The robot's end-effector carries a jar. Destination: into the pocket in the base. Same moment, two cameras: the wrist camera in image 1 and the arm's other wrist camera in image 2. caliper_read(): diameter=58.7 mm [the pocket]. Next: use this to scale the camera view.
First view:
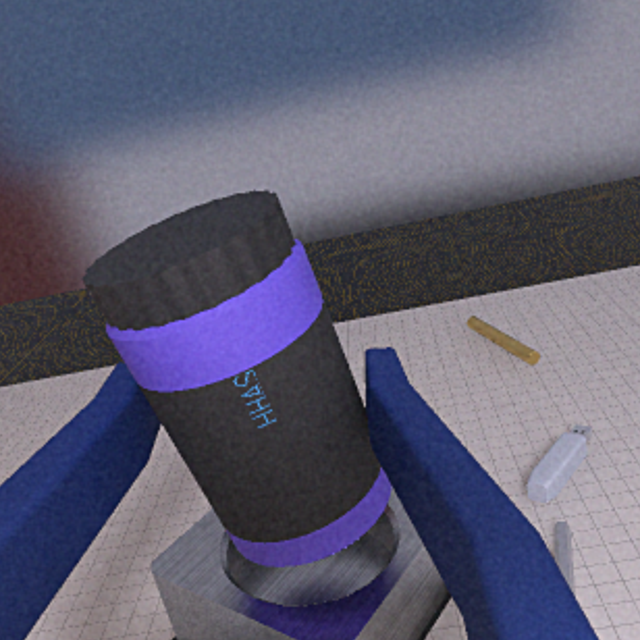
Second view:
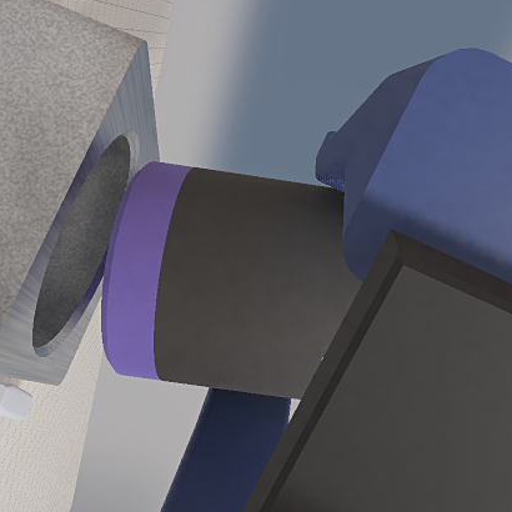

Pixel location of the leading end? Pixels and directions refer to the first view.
(312, 507)
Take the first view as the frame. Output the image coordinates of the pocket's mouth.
(309, 536)
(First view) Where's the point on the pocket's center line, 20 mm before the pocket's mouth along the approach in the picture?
(301, 491)
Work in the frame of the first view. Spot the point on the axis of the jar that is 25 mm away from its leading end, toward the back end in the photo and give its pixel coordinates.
(284, 450)
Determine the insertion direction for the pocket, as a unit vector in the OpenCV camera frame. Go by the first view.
[0.09, 0.81, 0.58]
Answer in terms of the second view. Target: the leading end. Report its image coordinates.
(134, 266)
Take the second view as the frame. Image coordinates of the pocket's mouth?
(92, 243)
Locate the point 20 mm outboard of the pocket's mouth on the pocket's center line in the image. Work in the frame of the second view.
(165, 270)
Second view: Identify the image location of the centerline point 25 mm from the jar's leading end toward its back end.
(227, 279)
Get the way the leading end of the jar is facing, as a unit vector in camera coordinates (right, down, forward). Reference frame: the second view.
[-0.99, -0.14, -0.04]
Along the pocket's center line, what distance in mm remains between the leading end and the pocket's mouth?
11.9 mm
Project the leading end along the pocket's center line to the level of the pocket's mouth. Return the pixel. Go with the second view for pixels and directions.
(91, 250)
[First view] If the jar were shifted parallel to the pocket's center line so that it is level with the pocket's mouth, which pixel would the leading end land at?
(317, 533)
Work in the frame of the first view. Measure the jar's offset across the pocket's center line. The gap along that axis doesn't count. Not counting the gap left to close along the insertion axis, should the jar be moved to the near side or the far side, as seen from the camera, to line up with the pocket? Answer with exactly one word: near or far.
near
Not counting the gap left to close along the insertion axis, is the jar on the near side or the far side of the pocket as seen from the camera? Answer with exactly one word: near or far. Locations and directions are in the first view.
far
